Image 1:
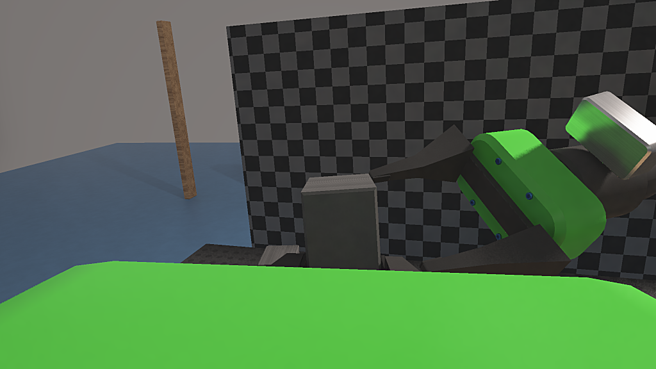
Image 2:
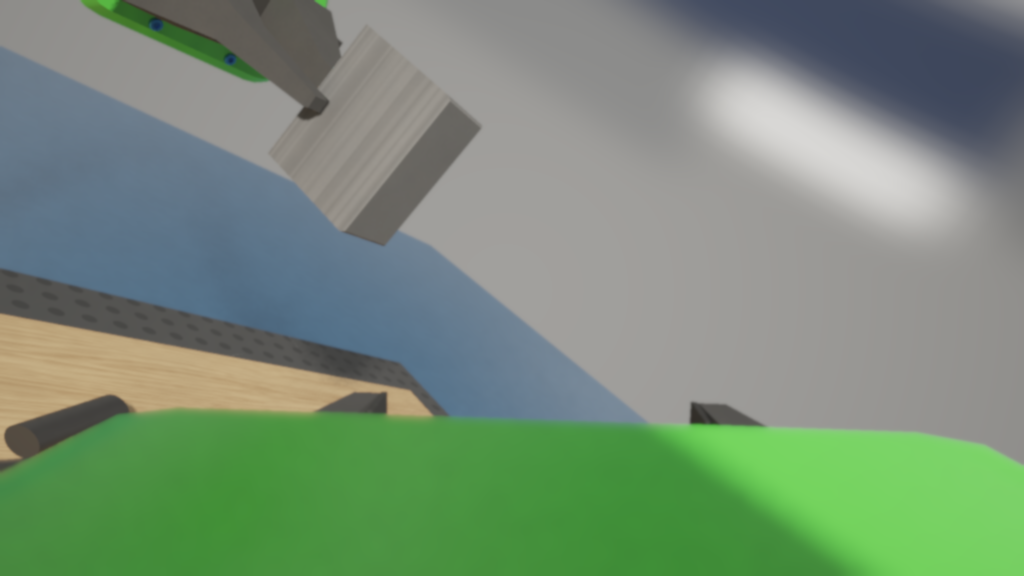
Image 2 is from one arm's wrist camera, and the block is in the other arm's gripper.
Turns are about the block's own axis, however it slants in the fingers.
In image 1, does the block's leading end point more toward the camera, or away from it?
away

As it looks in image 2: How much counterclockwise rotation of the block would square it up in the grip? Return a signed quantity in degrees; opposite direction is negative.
5
